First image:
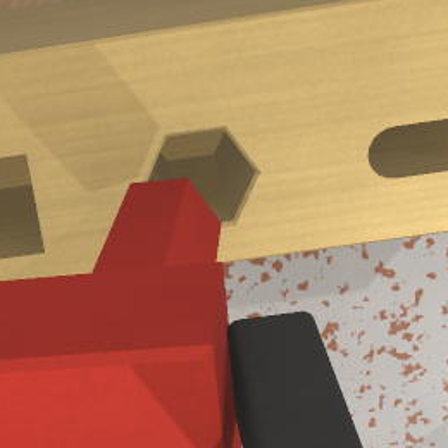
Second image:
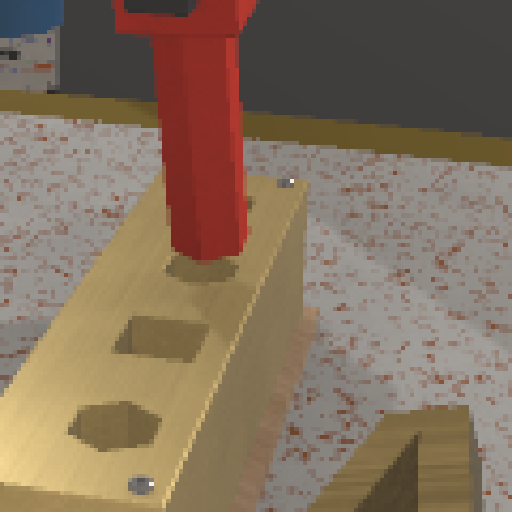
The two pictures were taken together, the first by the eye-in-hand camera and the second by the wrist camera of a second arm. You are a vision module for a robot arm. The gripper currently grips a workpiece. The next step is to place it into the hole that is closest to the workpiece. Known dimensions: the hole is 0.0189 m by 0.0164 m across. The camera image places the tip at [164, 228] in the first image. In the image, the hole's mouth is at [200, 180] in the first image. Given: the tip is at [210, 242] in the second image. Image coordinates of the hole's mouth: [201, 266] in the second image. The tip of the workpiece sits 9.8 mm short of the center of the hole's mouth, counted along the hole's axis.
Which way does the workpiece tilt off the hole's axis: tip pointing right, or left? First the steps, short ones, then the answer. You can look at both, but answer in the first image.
Tip at [164, 228]
50 mm back along its center line: [129, 352]
If it were straight, that would be at [183, 374]
The difference has a component of 48.9 px left
At about 8.11 px/mm, that's 48.9 / 8.11 = 6.0 mm
Its tail end leans asin(6.0 / 50) = 7° that way, so its tip points right
So: Right
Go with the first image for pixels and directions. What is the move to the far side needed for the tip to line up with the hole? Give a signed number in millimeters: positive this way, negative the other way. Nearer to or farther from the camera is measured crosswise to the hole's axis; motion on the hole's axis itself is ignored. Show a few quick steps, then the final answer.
The first image: tip at [164, 228], hole at [200, 180]
The second image: tip at [210, 242], hole at [201, 266]
Let g be the gap along the axis, d the offset away from the first image's camera, and s the offset to the right in the first image
s ≈ -7.2 mm
In the first image it looks 6.1 mm out along the axis: 0.33 g + 0.94 d + 0.05 s = 6.1
In the second image it looks 5.6 mm out along the axis: 0.91 g - 0.07 d + 0.42 s = 5.6
Solving: g = 9.7 mm, d = 3.5 mm
So: -3.5
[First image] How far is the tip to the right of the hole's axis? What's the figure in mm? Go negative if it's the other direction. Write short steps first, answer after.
Tip at [164, 228], hole at [200, 180]
Gap along the axis ≈ 9.8 mm
Pushed straight in, it lands at [162, 207]
Its miss has a component of 42.4 px left
Scale that way ≈ 5.91 px/mm
Offset = 42.4 / 5.91 = 7.2 mm
So: -7.2
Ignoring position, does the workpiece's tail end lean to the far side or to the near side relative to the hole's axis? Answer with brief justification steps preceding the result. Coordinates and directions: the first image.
Tip at [164, 228]
50 mm back along its center line: [129, 352]
If it were straight, that would be at [183, 374]
The difference has a component of 29.3 px to the near side
At about 7.16 px/mm, that's 29.3 / 7.16 = 4.1 mm
Its tail end leans asin(4.1 / 50) = 5° that way, so its tip points to the far side
So: Near side
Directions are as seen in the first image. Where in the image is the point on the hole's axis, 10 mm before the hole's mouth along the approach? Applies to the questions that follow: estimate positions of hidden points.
[204, 200]
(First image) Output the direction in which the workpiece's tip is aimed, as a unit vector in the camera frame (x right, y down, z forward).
[0.13, -0.42, 0.90]
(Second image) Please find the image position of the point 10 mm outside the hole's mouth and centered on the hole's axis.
[201, 227]
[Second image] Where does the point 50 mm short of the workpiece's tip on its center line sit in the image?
[194, 39]
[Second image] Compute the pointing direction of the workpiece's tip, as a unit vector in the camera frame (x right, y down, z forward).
[-0.03, 0.86, 0.50]
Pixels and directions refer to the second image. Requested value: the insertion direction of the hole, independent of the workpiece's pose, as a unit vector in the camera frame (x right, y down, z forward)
[-0.11, 0.91, 0.39]
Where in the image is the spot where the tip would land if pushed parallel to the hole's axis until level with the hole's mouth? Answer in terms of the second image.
[209, 280]
